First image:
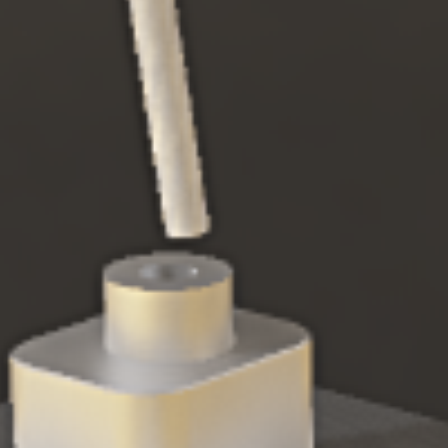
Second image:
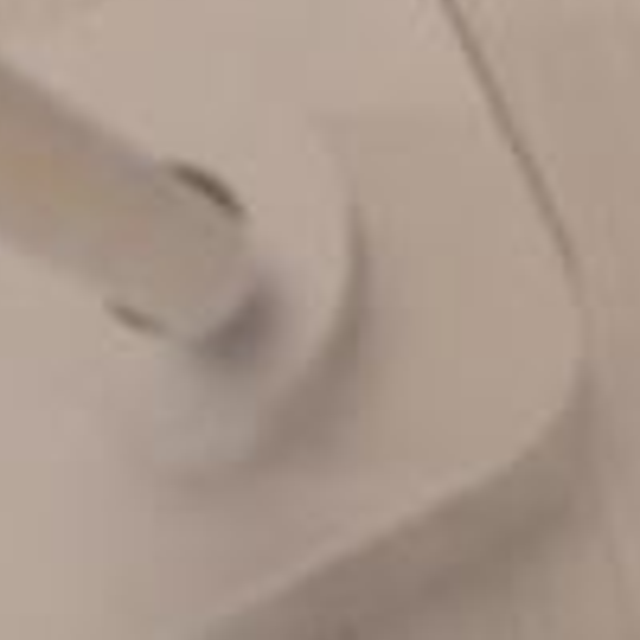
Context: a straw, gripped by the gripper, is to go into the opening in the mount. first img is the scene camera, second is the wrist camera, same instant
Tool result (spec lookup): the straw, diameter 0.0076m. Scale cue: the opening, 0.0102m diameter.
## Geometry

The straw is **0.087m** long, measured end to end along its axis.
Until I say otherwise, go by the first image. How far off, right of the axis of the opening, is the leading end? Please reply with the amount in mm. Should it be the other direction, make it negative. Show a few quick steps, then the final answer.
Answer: Leading end at (187, 229), opening at (167, 272)
Gap along the axis ≈ 8.1 mm
Pushed straight in, it lands at (189, 274)
Its miss has a component of 21.3 px right
Scale that way ≈ 5.66 px/mm
Offset = 21.3 / 5.66 = 3.8 mm
Final answer: 3.8

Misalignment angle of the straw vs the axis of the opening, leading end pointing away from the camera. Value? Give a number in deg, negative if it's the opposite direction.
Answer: 4

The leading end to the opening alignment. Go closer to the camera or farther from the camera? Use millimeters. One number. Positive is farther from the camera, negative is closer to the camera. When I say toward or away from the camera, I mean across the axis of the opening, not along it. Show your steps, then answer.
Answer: The first image: leading end at (187, 229), opening at (167, 272)
The second image: leading end at (193, 267), opening at (167, 246)
Let g be the gap along the axis, d the offset away from the first image's camera, and s the offset to the right in the first image
s ≈ 3.8 mm
In the first image it looks 7.3 mm out along the axis: 0.96 g + 0.29 d = 7.3
In the second image it looks 0.4 mm across the axis (right is positive): 0.88 d + 0.47 s = 0.4
Solving: g = 8.1 mm, d = -1.6 mm
Final answer: 1.6
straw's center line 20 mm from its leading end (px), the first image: (170, 121)
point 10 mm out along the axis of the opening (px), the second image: (142, 213)
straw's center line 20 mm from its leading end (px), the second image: (90, 206)
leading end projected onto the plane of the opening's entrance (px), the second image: (212, 292)
